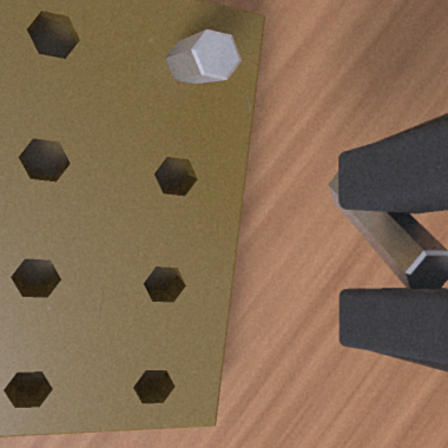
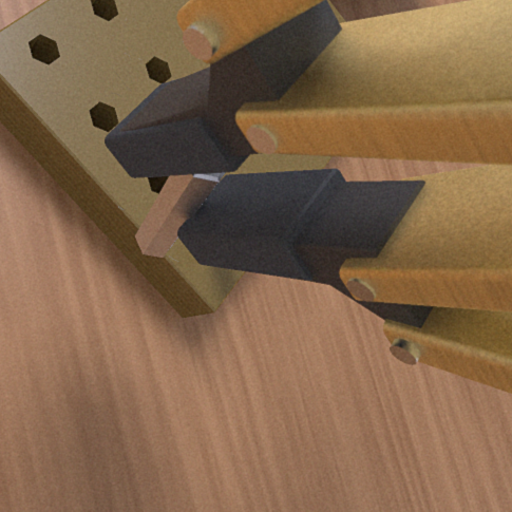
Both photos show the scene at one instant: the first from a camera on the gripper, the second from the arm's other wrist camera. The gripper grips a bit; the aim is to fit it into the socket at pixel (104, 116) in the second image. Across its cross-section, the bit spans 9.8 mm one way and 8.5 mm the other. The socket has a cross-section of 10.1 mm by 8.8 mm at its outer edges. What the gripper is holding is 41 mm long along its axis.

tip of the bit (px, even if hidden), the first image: [347, 184]
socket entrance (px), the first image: [165, 284]
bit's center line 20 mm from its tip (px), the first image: [383, 222]
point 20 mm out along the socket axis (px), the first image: [180, 306]
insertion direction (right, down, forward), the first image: [-0.45, -0.22, 0.86]
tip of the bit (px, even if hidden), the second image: [153, 240]
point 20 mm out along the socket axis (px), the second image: [131, 90]
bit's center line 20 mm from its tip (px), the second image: [176, 206]
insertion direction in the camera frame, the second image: [-0.50, 0.25, 0.83]
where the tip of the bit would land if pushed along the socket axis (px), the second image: [108, 260]
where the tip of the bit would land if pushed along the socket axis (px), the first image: [302, 172]
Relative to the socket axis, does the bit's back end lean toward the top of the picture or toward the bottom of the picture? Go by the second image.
up
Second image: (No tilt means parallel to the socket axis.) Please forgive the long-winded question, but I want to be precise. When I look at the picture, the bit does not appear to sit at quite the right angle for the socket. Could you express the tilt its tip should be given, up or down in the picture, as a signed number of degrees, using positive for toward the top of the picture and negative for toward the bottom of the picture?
+10.1°
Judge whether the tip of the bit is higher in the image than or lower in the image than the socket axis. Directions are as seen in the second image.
lower
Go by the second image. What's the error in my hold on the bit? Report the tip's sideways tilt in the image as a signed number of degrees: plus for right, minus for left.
12.0°
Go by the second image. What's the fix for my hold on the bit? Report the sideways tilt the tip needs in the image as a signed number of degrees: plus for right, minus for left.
-12.0°
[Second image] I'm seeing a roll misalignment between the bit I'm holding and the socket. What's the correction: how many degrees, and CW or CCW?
3.5° CW
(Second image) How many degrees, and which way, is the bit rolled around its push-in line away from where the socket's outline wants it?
3.5° counterclockwise.
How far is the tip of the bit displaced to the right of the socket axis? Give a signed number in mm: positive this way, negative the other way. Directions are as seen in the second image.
3
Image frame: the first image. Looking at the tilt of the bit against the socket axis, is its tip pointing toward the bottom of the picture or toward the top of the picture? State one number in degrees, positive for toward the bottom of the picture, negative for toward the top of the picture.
-15.6
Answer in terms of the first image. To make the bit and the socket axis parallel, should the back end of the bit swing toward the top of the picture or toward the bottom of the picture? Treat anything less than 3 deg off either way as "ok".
up
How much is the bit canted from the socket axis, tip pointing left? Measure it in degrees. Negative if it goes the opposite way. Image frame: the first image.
-2.4
